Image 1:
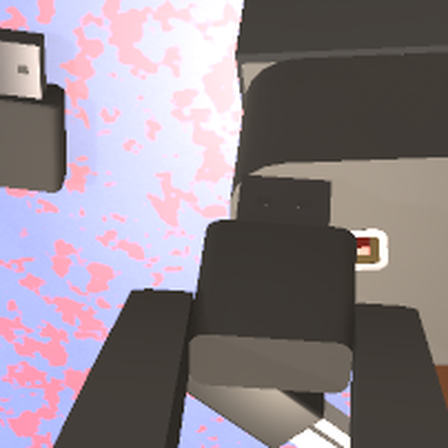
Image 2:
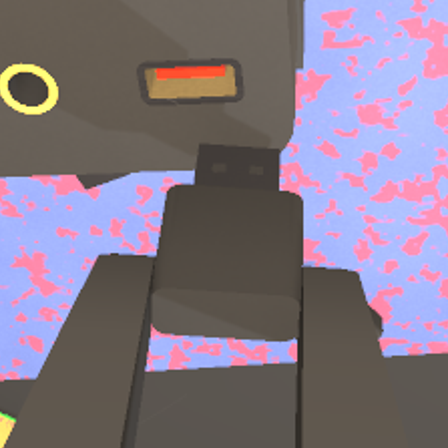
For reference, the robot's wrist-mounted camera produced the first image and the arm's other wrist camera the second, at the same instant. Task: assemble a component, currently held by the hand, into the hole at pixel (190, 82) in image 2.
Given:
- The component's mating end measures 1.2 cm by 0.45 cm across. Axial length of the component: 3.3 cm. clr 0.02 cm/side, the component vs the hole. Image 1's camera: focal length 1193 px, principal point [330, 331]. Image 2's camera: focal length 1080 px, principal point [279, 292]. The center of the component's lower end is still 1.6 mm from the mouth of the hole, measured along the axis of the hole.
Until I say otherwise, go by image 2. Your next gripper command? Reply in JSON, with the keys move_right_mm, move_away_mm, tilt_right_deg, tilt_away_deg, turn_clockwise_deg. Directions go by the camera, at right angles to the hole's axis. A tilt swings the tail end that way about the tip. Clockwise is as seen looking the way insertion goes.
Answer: {"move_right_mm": -8.2, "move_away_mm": -10.8, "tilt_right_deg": 0, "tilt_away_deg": 0, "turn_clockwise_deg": -8}
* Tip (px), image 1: [286, 190]
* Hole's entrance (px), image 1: [335, 251]
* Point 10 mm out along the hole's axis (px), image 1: [333, 298]
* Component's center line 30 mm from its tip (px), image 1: [272, 346]
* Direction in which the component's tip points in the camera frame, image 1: [0.03, -0.69, 0.72]
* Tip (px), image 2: [239, 157]
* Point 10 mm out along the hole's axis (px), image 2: [184, 123]
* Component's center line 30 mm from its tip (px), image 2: [226, 299]
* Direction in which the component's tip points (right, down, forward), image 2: [0.03, -0.69, 0.72]
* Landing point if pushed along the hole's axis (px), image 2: [239, 151]
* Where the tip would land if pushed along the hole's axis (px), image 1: [286, 182]
